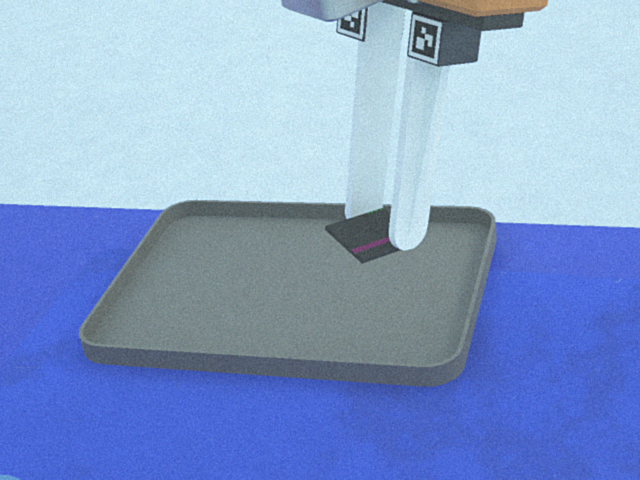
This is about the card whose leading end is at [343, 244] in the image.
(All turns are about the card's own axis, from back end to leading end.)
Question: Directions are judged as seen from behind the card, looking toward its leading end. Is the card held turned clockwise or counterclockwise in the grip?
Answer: counterclockwise
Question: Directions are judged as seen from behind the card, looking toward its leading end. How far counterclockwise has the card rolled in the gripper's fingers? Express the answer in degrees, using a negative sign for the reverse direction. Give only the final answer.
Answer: 15.6
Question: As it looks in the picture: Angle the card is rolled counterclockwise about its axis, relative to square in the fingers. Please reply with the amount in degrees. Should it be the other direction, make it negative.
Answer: -15.6
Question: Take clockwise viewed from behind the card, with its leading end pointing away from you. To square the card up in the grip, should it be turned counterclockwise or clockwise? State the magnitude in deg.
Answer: 15.6° clockwise
